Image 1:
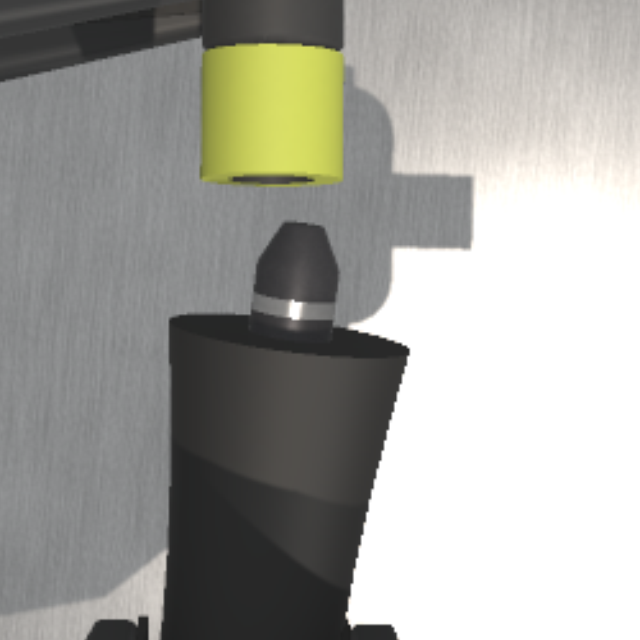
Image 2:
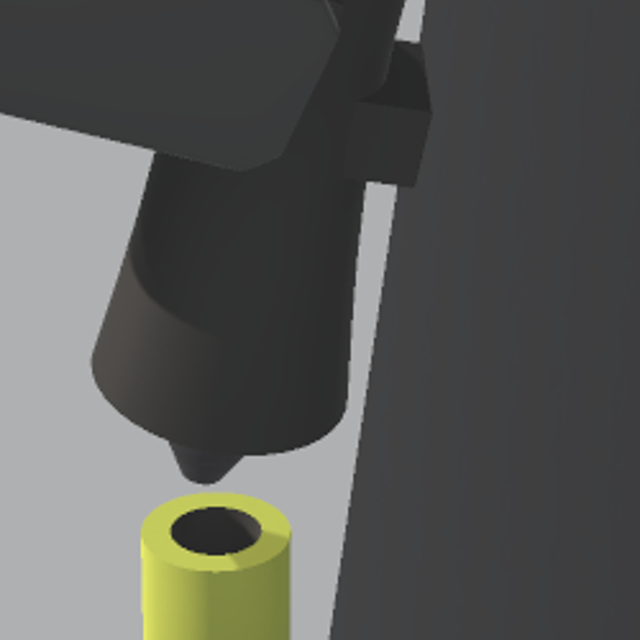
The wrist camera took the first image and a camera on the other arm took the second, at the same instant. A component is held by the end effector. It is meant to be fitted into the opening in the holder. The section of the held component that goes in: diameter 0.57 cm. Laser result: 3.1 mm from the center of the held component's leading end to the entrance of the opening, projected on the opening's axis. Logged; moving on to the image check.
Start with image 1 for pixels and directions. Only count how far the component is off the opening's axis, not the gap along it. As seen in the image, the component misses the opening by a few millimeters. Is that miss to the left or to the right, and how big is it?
To the right, 2.2 mm
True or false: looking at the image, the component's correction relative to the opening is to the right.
False
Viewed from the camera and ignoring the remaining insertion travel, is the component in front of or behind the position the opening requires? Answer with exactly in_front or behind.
in_front
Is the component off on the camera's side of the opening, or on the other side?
the camera's side
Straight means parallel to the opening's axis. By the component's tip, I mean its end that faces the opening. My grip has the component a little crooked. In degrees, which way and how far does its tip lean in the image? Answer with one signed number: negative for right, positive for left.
-7°
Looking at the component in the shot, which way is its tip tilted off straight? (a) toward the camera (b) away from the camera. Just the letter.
a
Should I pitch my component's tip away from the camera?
Yes.
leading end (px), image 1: (303, 224)
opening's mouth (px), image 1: (271, 179)
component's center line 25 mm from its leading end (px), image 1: (257, 587)
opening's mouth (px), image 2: (216, 530)
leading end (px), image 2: (201, 471)
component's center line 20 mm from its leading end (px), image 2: (252, 208)
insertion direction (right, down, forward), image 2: [0.01, 0.92, 0.39]
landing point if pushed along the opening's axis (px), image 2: (202, 512)
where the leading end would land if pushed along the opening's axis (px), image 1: (304, 178)
